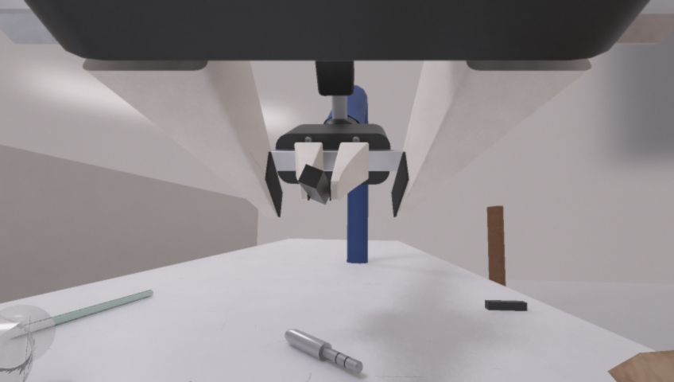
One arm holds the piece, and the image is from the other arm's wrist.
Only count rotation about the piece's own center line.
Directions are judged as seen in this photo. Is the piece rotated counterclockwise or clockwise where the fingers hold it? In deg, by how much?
22° clockwise
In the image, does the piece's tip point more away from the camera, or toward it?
toward
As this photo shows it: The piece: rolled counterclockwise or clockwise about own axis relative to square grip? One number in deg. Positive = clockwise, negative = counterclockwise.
+22
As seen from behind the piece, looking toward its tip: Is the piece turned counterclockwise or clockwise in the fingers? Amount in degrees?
22° counterclockwise
